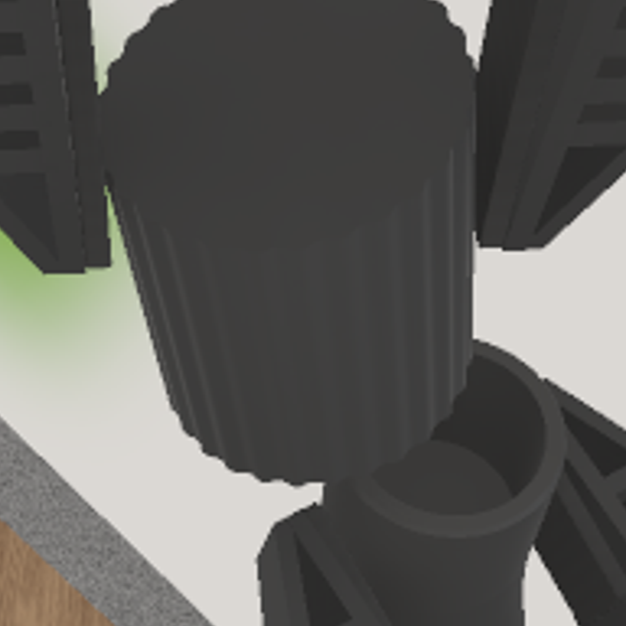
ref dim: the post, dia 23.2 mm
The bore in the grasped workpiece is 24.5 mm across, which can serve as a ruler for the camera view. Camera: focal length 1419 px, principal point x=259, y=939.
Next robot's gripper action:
Tilt the grasped workpiece's back end 10° right, pivoting on its leading end. Move the grasped workpiece 14.0 mm right and 2.0 mm to the near side. Then guide it straight on.
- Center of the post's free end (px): x=450, y=430
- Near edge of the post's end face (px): x=434, y=528
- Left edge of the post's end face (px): x=338, y=411
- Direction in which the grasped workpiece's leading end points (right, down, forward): [0.13, 0.31, 0.94]
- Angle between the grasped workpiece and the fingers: 10°
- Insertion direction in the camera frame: [-0.03, 0.28, 0.96]
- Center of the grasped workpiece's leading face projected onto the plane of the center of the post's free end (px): x=312, y=389
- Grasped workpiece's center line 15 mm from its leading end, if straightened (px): x=328, y=234
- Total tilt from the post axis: 10°
